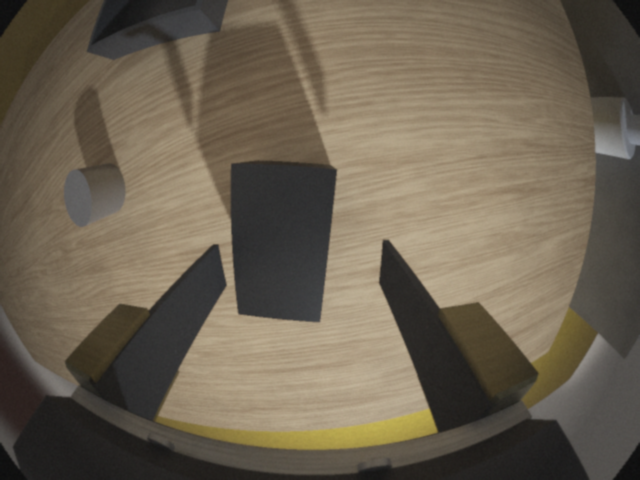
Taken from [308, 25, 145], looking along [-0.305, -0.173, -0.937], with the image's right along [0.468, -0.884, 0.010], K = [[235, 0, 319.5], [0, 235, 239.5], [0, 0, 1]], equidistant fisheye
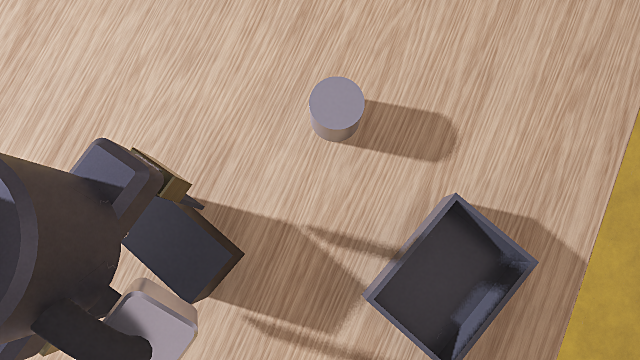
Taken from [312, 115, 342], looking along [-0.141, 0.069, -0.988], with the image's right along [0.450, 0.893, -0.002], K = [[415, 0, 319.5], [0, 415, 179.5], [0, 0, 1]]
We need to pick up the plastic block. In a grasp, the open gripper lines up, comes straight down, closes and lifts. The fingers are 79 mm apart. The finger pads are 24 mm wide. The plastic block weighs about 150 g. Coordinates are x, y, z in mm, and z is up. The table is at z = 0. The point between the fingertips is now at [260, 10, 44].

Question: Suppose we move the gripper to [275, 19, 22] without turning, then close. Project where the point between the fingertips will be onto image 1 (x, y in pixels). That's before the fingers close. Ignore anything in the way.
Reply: [298, 216]

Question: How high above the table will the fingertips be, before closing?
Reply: 22 mm

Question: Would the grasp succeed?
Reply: Yes.

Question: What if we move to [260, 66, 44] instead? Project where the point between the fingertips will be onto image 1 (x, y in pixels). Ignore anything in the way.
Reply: [195, 213]

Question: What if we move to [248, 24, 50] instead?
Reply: [259, 277]

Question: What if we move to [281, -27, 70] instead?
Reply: [402, 289]

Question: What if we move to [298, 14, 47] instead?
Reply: [328, 190]
